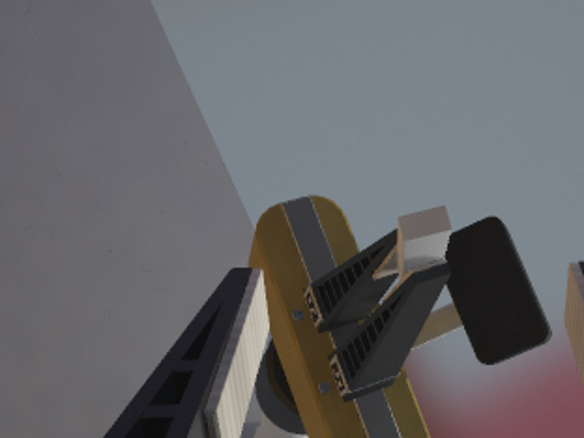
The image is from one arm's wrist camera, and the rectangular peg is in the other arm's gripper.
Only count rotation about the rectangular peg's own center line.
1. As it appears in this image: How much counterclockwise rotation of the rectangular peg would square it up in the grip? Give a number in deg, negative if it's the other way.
+6
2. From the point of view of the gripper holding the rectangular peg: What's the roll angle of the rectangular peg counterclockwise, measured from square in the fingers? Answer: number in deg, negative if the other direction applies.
+6
